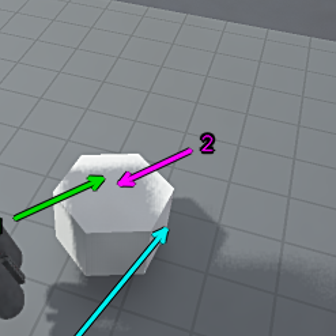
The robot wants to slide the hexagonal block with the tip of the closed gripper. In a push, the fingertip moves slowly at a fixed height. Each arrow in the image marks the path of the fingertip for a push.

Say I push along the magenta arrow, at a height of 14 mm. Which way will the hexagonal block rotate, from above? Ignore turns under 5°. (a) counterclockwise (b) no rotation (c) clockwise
a

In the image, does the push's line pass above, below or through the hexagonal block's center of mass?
Above it

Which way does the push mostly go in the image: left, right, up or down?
left

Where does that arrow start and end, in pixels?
From (189, 150) to (120, 183)
